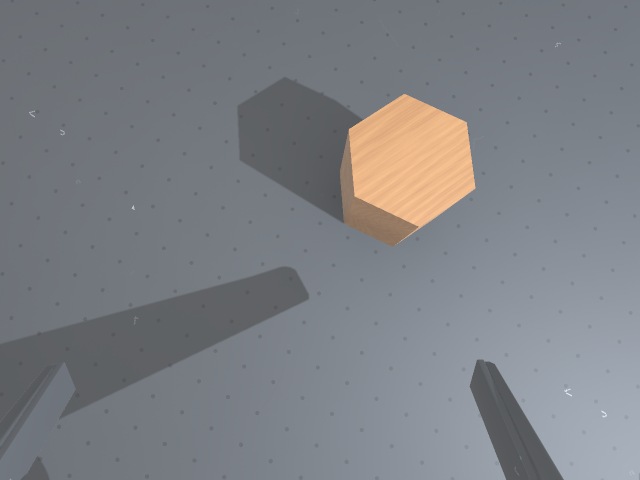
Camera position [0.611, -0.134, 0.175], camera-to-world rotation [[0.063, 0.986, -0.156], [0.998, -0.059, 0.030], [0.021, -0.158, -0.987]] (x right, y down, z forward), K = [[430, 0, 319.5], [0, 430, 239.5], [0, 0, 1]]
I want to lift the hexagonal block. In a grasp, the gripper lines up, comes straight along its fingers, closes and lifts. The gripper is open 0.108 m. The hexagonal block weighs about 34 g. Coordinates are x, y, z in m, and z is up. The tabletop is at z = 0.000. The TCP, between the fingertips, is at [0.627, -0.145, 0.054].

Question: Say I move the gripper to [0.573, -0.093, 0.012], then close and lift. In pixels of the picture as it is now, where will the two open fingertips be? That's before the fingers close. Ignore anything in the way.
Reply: [272, 203] and [548, 204]

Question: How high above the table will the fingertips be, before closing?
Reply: 0.012 m

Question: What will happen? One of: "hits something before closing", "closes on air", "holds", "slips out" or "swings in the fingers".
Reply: holds

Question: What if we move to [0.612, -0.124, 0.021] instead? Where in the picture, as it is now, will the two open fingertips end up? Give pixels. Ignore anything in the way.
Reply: [186, 311] and [490, 310]

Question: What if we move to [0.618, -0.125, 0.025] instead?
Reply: [179, 330] and [494, 329]
